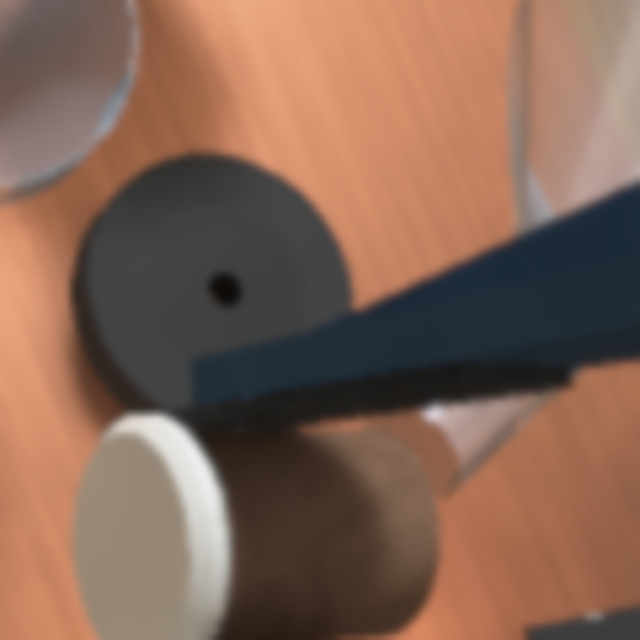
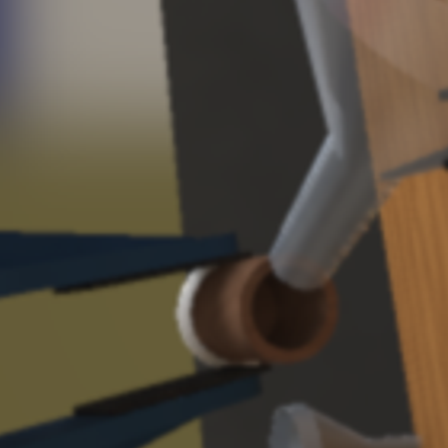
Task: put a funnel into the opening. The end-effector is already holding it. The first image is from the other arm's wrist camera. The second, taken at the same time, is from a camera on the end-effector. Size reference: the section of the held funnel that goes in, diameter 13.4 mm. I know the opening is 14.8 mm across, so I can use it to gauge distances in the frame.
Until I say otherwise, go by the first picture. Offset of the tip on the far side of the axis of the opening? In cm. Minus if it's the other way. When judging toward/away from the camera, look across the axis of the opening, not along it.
+0.08
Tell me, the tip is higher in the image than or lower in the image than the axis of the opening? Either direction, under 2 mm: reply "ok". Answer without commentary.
higher
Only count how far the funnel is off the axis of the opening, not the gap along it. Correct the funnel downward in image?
Yes
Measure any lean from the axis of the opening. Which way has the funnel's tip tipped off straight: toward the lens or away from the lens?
Toward the lens, by 8°.
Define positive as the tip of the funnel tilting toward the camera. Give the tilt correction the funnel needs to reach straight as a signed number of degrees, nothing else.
-8
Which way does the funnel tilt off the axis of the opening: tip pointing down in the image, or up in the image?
down
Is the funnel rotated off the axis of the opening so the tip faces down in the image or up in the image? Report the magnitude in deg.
down, 33 degrees
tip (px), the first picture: [411, 452]
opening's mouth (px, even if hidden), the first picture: [372, 533]
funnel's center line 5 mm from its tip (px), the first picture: [441, 422]
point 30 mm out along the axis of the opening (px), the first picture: [611, 518]
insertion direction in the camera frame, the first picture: [-0.84, 0.05, -0.54]
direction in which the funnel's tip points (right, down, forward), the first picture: [-0.61, 0.58, -0.54]
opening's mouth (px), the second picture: [290, 307]
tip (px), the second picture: [300, 264]
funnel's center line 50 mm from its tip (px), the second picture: [428, 54]
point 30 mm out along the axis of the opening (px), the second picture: [378, 301]
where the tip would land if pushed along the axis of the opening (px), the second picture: [285, 266]
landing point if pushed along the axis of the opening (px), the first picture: [363, 454]
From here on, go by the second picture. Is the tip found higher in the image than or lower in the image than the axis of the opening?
higher
